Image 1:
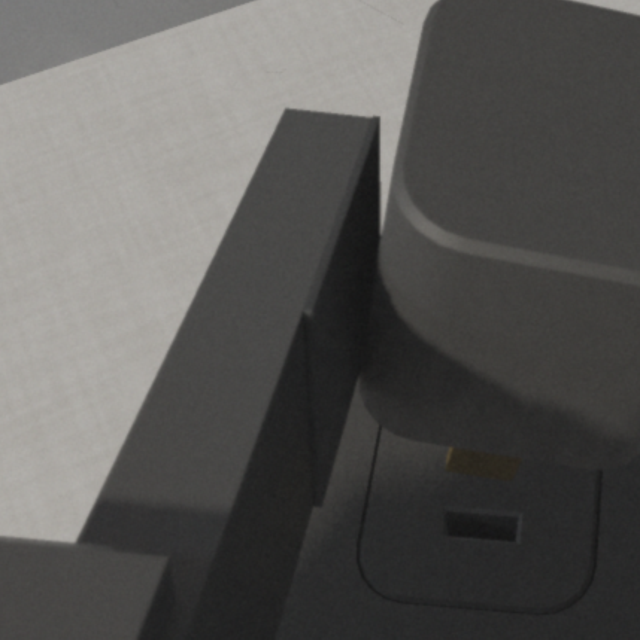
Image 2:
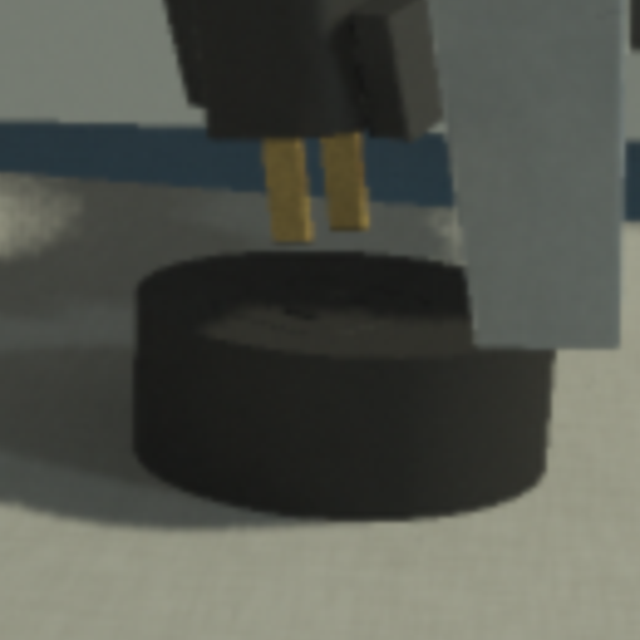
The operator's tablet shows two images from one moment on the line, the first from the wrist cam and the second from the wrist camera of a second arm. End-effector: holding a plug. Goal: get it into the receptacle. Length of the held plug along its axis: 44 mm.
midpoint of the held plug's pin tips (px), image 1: (486, 409)
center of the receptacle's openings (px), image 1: (487, 465)
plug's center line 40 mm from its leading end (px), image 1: (581, 158)
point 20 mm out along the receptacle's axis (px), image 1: (484, 374)
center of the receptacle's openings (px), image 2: (323, 305)
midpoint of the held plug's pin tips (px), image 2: (321, 237)
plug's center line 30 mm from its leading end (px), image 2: (300, 26)
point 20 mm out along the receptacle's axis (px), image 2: (330, 170)
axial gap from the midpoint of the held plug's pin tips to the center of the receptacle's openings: 10.4 mm
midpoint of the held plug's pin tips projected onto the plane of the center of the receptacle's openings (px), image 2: (318, 307)
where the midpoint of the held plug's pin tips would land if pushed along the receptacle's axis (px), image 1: (488, 453)
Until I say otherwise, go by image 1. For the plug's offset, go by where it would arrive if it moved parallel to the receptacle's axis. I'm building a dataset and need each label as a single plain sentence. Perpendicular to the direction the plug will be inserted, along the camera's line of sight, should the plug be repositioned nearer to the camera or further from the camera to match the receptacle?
It should be repositioned nearer to the camera.
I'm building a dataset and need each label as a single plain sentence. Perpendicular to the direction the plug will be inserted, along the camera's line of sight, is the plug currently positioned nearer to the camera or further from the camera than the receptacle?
It is positioned further from the camera.
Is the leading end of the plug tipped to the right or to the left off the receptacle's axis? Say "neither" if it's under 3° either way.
left
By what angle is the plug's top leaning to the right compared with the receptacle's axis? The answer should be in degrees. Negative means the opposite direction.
10.4
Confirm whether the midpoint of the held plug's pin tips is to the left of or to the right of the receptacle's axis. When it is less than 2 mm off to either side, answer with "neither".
neither
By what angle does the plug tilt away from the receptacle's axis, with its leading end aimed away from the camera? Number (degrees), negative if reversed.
1.0
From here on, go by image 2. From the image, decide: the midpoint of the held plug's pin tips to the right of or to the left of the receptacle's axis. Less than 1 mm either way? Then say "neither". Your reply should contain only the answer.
neither
